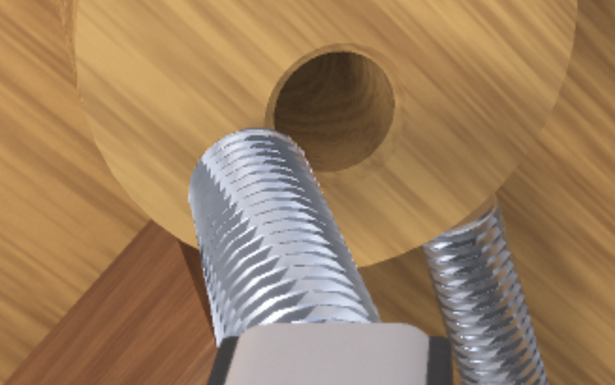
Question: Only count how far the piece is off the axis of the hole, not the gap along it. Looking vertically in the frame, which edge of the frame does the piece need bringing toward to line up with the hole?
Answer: The top edge
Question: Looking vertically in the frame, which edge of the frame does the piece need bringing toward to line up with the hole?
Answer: The top edge
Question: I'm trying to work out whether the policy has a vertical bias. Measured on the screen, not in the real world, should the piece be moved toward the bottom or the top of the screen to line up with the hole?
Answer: Top
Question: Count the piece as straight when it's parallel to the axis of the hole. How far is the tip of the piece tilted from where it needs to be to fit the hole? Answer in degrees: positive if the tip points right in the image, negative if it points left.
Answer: +5°
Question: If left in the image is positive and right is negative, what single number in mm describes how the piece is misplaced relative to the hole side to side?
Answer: +15 mm
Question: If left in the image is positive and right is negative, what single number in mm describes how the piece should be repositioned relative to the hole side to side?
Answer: -15 mm
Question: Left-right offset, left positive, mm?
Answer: 15 mm
